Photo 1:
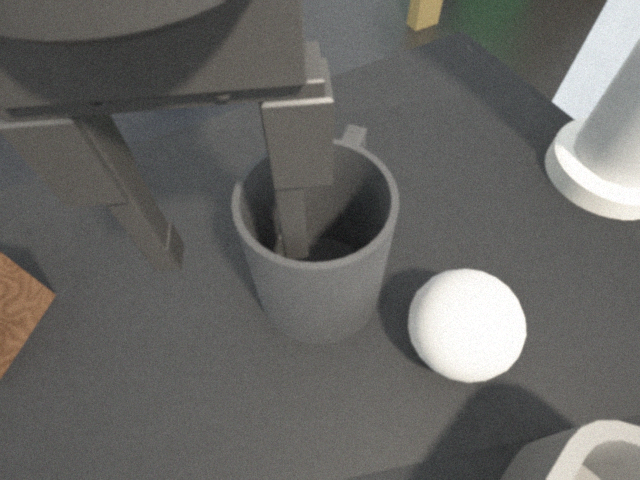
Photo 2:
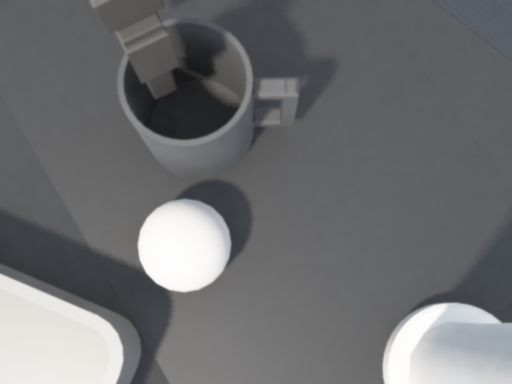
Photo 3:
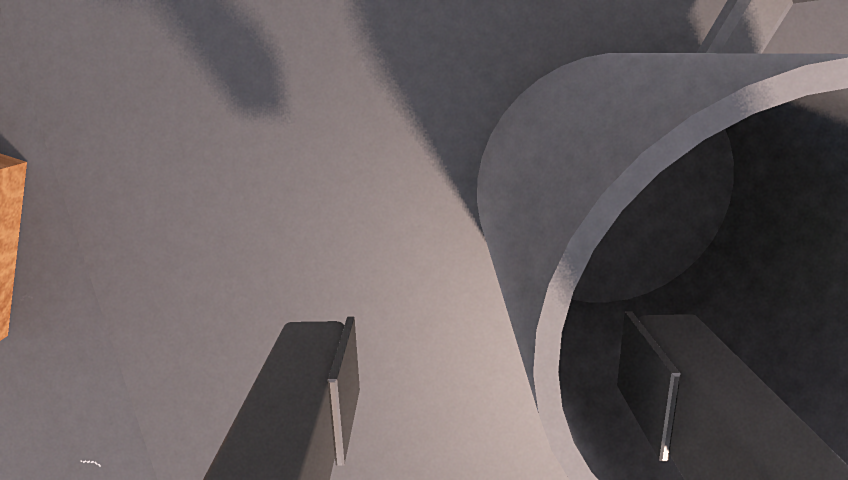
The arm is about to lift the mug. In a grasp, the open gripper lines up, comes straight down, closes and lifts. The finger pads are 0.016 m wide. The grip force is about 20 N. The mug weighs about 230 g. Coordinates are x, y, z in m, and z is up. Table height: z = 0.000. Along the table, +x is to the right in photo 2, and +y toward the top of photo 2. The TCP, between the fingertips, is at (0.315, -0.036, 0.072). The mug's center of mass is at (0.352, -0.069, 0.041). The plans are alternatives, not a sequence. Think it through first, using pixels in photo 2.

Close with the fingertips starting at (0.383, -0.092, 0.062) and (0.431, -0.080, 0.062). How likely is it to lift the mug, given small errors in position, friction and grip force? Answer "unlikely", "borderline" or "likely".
Open fingertips: (249, 135) and (325, 117)
Their height above the table: 0.062 m
Way in: a finger hits the mug at (245, 107).
Answer: unlikely

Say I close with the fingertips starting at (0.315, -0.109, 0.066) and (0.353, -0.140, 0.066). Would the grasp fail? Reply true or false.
Open fingertips: (138, 159) and (199, 210)
Their height above the table: 0.066 m
Way in: clear.
Between the pads: nothing. They close 0.004 m to the side of it.
Answer: true

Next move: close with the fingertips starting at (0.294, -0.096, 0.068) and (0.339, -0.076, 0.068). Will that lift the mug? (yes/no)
Open fingertips: (104, 138) and (178, 107)
Their height above the table: 0.068 m
Way in: clear.
The fingers overlap it by 0.027 m from their tips.
Width at the pads: 0.004 m
Once gripped, the pads press on it about 10° from head-on.
Weight: about 230 g
Center of mass: (203, 109), 0.043 m horizontally from the middle of where it's gripped
The pads can hold that.
Answer: yes

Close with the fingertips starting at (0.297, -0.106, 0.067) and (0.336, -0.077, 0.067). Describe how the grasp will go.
Open fingertips: (108, 154) and (174, 109)
Their height above the table: 0.067 m
Way in: clear.
The fingers overlap it by 0.028 m from their tips.
Width at the pads: 0.004 m
Once gripped, the pads press on it head-on.
Weight: about 230 g
Center of mass: (203, 109), 0.043 m horizontally from the middle of where it's gripped
The pads can hold that.
Answer: It's held firmly, and lifts cleanly.

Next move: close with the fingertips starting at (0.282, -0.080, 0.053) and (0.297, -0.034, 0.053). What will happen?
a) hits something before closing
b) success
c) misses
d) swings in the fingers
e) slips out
Open fingertips: (93, 121) and (119, 53)
Their height above the table: 0.053 m
Way in: clear.
Between the pads: nothing. They close 0.010 m to the side of it.
Answer: c
